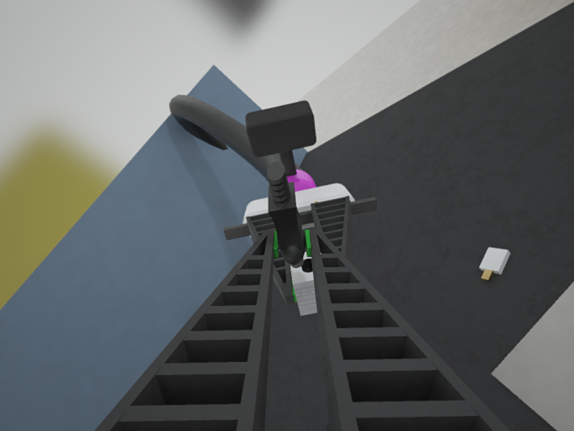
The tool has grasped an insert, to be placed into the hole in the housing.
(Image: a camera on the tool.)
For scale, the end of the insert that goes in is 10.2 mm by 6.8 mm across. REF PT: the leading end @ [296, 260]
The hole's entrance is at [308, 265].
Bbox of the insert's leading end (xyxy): [289, 252, 303, 268]
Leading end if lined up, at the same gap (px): [305, 248]
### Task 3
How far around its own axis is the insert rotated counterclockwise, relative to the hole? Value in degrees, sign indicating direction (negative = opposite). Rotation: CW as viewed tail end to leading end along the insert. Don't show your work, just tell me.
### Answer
-4
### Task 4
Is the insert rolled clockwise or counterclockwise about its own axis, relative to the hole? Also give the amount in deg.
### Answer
Clockwise, 4°
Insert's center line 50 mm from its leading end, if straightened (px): [274, 164]
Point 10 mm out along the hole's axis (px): [305, 250]
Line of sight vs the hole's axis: 48°
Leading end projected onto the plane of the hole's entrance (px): [300, 276]
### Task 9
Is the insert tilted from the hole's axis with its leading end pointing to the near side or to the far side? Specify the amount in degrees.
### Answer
Far side, 9°
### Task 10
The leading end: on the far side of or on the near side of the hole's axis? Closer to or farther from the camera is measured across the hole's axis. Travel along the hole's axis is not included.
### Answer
Near side
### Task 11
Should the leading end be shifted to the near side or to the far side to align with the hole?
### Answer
Far side
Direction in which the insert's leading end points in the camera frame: [0.17, 0.74, 0.65]
